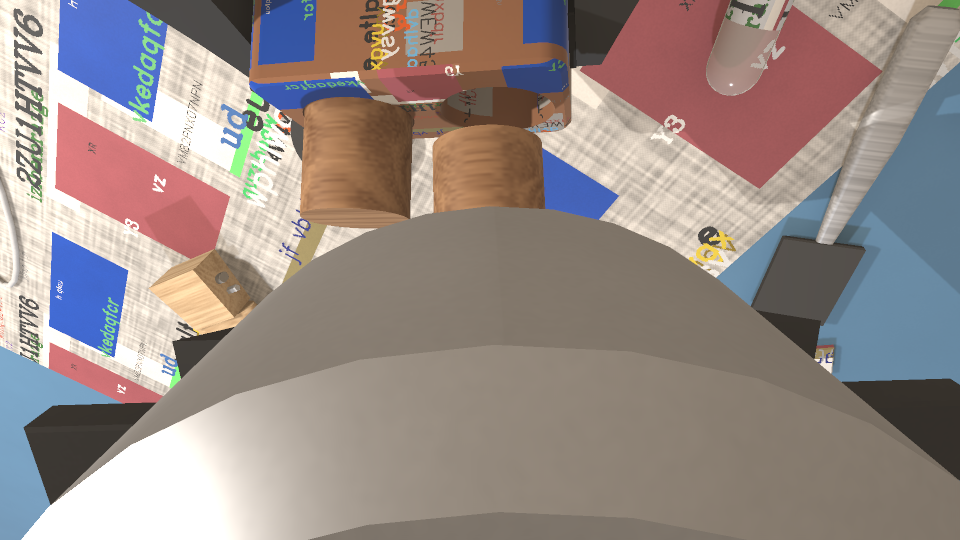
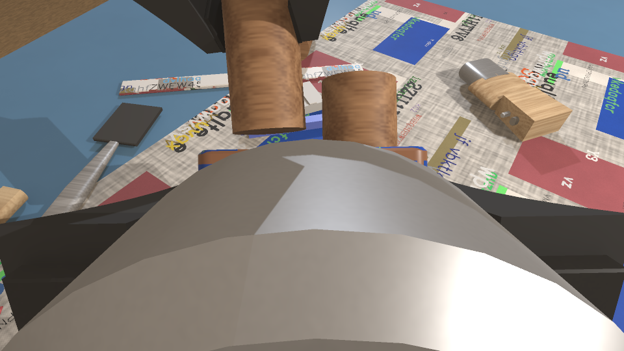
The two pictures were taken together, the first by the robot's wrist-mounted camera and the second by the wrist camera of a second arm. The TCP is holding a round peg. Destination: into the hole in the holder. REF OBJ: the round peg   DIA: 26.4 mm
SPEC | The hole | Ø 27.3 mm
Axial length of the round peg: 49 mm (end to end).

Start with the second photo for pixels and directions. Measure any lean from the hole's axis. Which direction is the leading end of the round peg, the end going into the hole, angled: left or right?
right
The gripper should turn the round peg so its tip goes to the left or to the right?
So the tip goes to the left.
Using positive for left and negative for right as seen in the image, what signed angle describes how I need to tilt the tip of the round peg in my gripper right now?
4°
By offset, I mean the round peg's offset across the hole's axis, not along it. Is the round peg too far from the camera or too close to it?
Too far from the camera, by 1.4 mm.
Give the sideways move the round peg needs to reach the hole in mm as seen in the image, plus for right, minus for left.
-2.8 mm
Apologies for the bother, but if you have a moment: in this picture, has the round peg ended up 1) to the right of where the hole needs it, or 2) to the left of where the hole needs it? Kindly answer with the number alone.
1
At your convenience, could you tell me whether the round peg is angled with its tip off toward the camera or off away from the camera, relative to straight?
Away
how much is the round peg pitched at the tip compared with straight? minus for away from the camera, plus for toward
-3°
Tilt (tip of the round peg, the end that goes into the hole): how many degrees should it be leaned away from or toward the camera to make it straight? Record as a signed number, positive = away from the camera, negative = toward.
-3°
